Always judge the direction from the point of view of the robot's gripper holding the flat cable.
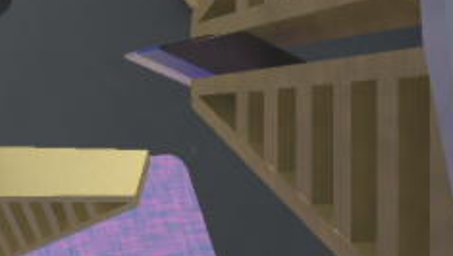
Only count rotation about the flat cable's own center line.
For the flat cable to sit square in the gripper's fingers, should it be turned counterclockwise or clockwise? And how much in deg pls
Counterclockwise, 20°
